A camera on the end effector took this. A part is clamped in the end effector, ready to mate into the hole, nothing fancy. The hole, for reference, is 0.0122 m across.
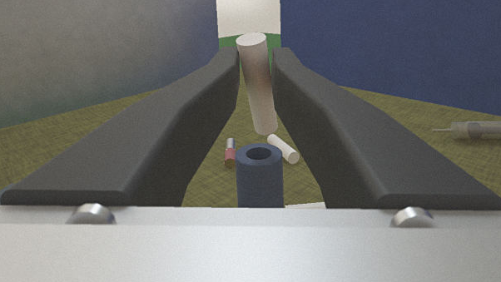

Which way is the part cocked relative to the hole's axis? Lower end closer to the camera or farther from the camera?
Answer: farther
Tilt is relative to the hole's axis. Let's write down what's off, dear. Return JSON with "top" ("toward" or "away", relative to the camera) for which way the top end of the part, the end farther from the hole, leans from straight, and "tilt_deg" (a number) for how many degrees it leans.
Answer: {"top": "toward", "tilt_deg": 16.9}
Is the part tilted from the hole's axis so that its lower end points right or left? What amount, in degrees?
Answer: 6.4 deg right
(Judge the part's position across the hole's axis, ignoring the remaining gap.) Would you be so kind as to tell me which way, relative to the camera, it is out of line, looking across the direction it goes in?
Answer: Away from the camera
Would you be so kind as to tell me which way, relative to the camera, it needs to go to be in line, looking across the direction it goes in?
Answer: Toward the camera
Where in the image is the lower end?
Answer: [266, 127]
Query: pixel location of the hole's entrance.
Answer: [258, 153]
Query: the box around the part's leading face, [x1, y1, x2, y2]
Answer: [254, 119, 277, 134]
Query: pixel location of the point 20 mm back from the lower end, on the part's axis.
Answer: [260, 91]
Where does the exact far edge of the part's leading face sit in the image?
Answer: [265, 119]
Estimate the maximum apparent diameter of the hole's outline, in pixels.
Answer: 26
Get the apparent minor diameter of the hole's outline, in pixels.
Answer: 12
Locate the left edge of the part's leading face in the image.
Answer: [254, 128]
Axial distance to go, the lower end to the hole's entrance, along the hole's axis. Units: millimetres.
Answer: 11.7 mm
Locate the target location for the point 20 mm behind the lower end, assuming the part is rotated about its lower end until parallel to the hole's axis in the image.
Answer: [264, 85]
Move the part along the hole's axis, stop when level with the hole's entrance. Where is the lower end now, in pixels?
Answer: [266, 150]
